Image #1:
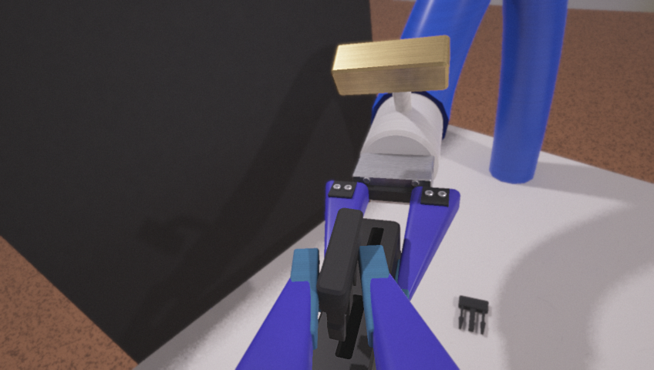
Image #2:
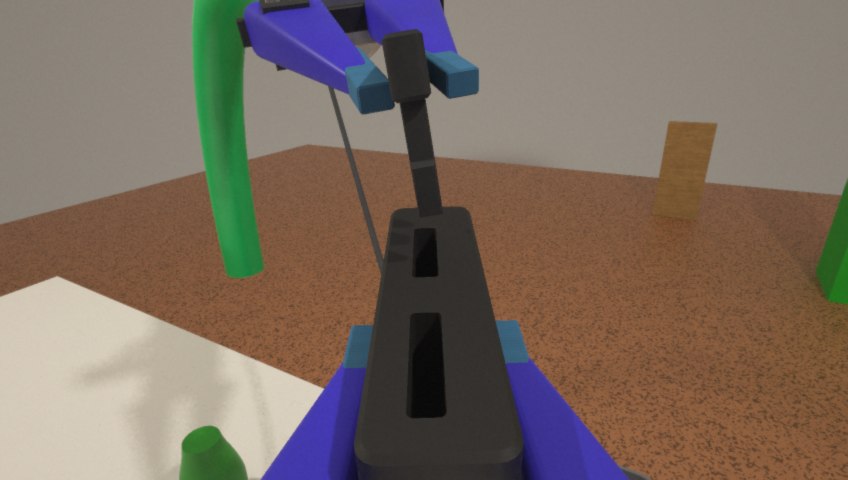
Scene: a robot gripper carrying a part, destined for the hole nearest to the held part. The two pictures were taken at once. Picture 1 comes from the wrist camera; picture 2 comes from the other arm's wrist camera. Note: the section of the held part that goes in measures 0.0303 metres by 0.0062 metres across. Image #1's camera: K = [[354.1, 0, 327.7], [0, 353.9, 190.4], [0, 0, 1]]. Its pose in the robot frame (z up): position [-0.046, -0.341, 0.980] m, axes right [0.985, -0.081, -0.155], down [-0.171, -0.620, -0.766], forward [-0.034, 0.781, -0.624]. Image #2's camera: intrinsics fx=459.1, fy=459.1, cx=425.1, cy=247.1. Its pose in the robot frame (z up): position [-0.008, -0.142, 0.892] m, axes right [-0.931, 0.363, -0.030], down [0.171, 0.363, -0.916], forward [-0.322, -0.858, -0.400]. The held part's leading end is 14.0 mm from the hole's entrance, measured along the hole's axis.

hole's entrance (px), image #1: [351, 324]
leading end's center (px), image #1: [343, 307]
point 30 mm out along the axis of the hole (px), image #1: [344, 279]
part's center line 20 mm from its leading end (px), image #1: [342, 282]
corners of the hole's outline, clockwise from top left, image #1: [352, 293], [367, 296], [351, 360], [334, 356]
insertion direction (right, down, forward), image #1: [0.13, 0.80, 0.58]
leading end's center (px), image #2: [429, 203]
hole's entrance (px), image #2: [425, 250]
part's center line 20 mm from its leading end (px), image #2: [417, 131]
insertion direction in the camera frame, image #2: [0.04, 0.89, 0.45]
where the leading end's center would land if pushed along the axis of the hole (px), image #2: [430, 247]
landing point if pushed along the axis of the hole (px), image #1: [347, 327]
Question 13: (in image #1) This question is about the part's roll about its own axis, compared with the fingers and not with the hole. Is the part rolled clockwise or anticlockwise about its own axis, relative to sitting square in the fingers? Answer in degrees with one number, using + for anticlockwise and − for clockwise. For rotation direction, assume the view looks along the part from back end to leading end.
-14.6
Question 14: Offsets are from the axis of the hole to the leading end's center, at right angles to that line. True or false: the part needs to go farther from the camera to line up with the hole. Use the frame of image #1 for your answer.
True
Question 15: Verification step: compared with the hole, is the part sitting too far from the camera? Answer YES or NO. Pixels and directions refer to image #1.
NO
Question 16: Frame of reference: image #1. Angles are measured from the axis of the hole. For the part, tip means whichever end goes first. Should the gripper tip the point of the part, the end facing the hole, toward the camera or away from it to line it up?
Toward the camera
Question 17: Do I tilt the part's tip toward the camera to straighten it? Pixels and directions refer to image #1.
Yes.
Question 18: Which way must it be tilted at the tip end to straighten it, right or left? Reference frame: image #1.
right
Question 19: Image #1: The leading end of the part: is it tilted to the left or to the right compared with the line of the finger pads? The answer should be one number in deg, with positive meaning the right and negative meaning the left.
0.0
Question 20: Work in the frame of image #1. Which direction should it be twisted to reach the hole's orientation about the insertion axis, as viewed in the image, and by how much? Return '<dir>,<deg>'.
clockwise,2.5
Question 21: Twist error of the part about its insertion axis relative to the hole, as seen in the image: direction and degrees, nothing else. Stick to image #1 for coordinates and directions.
counterclockwise 2.5°
